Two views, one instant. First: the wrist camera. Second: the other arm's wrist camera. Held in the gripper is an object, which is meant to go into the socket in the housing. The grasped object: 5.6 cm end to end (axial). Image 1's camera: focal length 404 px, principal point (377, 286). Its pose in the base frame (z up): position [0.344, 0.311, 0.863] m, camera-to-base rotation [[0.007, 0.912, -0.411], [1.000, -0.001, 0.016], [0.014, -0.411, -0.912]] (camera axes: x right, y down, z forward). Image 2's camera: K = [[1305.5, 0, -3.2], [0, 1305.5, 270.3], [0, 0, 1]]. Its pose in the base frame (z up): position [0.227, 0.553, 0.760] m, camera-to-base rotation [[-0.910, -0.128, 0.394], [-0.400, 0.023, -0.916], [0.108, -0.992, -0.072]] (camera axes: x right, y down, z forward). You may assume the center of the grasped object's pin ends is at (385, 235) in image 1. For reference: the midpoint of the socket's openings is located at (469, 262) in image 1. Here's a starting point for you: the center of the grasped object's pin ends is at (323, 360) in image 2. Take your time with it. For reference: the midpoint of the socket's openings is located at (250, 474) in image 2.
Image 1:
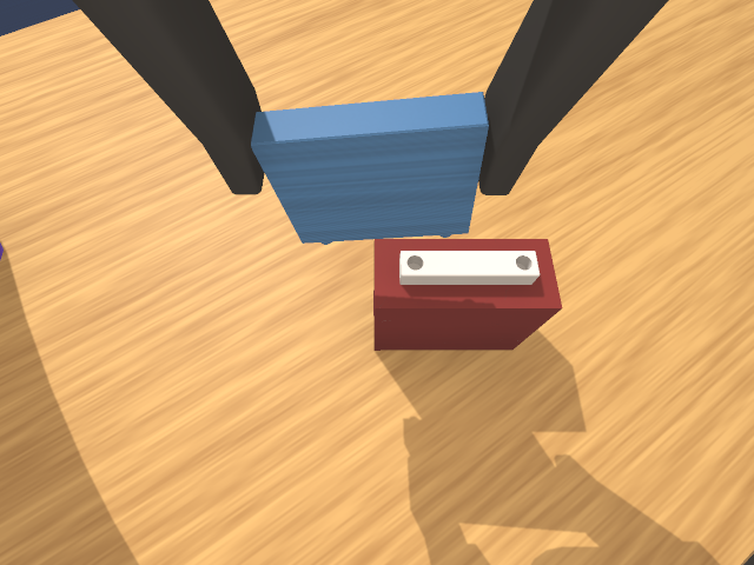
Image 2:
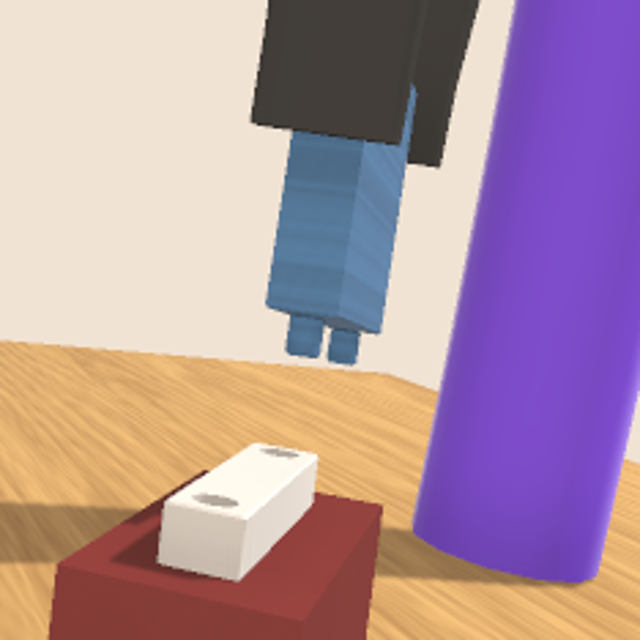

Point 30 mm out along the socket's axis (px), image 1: (489, 221)
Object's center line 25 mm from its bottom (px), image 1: (378, 194)
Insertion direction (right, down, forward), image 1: [-0.01, 0.41, 0.91]
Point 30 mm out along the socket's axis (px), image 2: (274, 283)
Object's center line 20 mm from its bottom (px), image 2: (339, 249)
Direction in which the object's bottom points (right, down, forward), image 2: [-0.16, 0.99, -0.03]
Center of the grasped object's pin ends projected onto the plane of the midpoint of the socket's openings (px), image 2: (312, 445)
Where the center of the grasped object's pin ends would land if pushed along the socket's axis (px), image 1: (384, 255)
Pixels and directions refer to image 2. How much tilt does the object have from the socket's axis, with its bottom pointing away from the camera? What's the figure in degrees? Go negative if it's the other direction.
-7
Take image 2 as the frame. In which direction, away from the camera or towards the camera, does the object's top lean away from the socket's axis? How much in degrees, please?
7° away
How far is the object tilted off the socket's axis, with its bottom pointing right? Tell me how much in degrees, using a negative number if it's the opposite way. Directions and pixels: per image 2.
-1
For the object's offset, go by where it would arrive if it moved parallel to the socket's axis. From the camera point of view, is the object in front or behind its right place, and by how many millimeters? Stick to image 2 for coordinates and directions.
Behind, 34 mm
